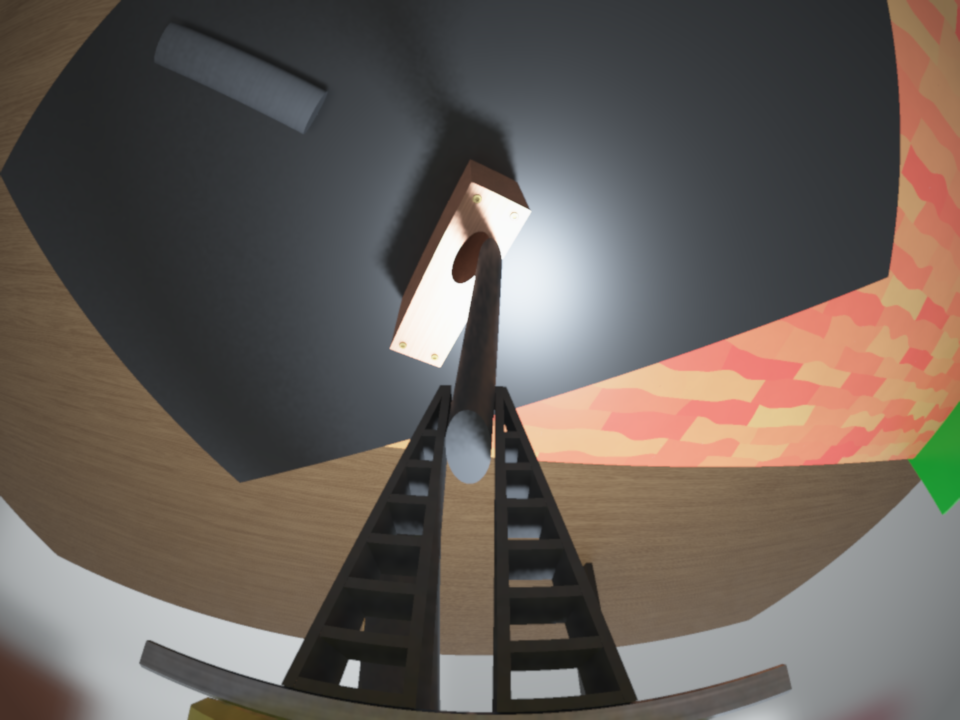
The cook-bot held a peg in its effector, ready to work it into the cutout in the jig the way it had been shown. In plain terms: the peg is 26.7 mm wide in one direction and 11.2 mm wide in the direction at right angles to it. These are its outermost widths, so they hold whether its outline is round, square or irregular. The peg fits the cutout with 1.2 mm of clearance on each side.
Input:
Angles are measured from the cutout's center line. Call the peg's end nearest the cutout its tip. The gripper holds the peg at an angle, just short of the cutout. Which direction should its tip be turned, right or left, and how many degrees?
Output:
Left, 5.4 degrees

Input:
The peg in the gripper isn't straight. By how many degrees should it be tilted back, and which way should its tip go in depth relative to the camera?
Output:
2.6°, tip toward the camera

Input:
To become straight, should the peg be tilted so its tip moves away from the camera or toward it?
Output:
It should be tilted so its tip moves toward the camera.

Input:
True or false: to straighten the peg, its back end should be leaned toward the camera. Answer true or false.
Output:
false

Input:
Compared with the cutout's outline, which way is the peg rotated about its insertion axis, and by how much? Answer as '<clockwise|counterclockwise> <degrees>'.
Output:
counterclockwise 26.4

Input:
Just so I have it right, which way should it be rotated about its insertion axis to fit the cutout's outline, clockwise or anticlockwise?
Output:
Clockwise

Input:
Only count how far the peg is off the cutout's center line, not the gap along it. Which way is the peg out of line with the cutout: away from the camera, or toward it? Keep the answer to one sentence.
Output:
It is out of line away from the camera.

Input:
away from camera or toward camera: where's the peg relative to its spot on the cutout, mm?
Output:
away from camera, 3 mm

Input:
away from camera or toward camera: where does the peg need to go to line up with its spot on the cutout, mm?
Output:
toward camera, 3 mm

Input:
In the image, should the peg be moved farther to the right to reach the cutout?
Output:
No

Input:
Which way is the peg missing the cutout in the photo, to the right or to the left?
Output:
It's missing it to the right.

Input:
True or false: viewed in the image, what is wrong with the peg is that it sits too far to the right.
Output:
True
